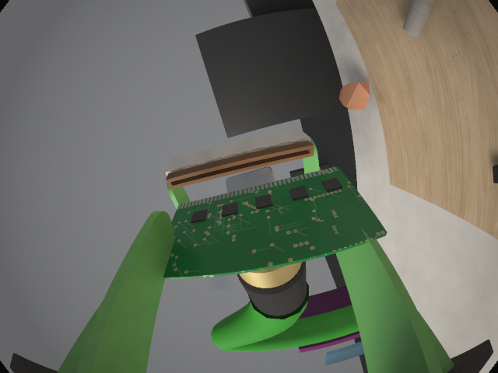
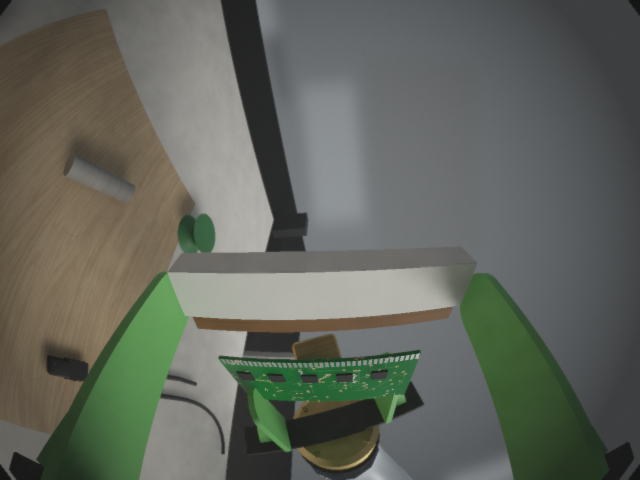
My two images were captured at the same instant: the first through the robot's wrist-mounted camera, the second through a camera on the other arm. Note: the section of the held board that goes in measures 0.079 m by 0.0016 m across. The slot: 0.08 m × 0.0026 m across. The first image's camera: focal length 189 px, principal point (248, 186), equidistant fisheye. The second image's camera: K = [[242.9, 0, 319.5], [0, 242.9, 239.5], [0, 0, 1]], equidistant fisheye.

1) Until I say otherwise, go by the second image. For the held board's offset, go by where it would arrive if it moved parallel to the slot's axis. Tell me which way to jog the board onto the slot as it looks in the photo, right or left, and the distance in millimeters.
Right, 4.1 millimeters
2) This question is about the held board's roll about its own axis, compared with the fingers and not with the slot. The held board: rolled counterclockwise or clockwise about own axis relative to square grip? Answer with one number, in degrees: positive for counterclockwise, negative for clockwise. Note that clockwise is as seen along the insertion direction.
16.3
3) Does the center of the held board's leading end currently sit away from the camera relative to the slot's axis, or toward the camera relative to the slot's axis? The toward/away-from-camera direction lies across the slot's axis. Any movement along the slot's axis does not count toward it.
Toward
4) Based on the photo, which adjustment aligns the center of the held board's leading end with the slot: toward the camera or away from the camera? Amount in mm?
1.8 mm away
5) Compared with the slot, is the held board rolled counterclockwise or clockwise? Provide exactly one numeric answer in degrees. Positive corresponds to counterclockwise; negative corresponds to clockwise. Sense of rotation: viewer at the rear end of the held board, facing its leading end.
5.5
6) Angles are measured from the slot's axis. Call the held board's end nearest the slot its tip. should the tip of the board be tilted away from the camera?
yes
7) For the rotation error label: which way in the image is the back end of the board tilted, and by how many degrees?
Right, 7.1°
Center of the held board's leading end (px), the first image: (254, 187)
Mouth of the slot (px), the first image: (240, 166)
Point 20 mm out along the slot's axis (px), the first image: (245, 188)
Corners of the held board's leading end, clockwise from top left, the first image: (181, 204), (333, 166), (333, 169), (183, 206)
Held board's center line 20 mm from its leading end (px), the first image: (256, 217)
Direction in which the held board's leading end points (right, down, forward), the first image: [-0.01, -0.55, 0.84]
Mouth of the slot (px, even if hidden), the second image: (326, 323)
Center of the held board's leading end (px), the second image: (314, 360)
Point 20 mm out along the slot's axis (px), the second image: (325, 357)
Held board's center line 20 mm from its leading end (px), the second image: (320, 382)
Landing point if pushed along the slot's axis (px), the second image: (313, 327)
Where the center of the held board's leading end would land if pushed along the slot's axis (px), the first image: (248, 167)
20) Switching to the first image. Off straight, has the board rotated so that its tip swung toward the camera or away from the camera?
Away from the camera
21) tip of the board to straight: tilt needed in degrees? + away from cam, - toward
-3.2°
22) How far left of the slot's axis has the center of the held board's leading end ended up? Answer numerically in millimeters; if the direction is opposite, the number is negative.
-4.1
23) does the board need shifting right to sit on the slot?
no
